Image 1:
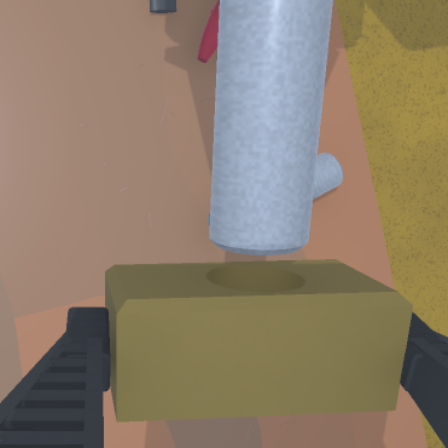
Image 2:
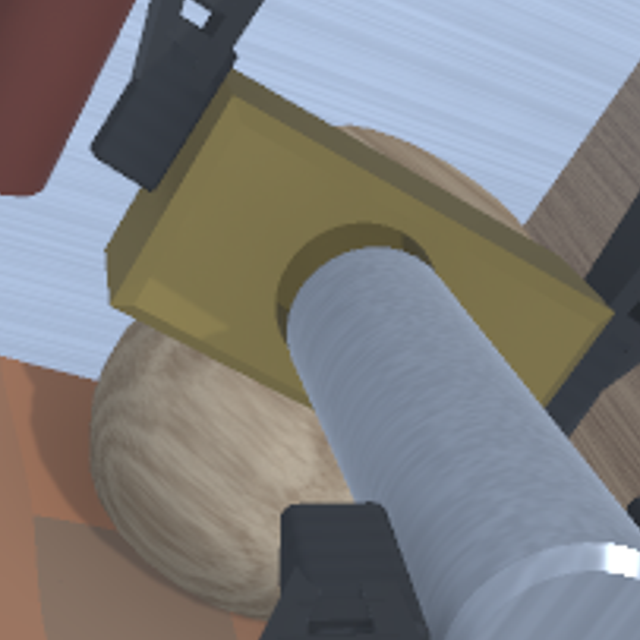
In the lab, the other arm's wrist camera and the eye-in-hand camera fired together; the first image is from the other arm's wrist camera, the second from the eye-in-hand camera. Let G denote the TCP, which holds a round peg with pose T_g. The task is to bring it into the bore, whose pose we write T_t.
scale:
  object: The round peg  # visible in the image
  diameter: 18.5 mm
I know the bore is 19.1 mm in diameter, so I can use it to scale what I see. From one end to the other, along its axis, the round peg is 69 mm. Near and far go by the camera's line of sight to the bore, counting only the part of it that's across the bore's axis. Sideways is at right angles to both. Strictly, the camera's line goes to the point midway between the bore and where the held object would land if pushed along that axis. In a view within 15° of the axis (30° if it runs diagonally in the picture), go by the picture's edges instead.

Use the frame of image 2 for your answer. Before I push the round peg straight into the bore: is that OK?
Yes. It's lined up and straight, so guide it straight in.

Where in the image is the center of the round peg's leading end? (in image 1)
[257, 244]

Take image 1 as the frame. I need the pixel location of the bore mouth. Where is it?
[254, 277]

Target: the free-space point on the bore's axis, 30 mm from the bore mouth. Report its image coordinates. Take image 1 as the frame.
[266, 118]

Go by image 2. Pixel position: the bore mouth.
[357, 302]

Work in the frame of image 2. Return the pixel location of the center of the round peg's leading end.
[366, 323]

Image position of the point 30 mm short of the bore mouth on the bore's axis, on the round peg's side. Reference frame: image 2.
[413, 408]

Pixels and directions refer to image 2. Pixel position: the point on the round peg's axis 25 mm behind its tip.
[421, 413]

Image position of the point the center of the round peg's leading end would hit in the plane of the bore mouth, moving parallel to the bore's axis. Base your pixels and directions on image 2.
[356, 302]

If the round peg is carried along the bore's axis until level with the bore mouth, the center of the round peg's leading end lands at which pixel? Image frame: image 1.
[254, 277]
